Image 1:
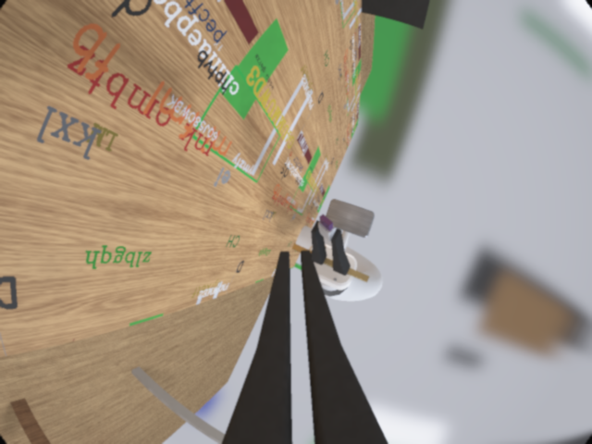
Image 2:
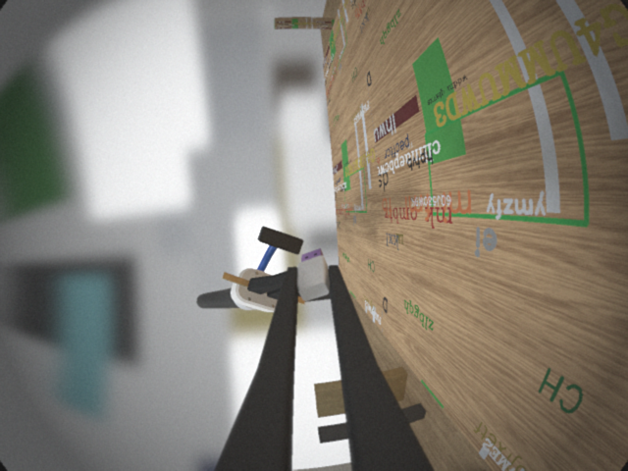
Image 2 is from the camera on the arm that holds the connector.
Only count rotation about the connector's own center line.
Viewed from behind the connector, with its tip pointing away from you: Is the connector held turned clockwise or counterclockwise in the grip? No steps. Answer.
counterclockwise
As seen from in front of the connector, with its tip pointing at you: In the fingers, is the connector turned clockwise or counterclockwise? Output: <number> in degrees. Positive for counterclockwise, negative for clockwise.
-20
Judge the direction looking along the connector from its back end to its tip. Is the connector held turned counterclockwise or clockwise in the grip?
counterclockwise
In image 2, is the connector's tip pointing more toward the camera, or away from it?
away
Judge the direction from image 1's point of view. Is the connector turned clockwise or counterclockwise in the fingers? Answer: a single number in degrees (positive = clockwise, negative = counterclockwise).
20
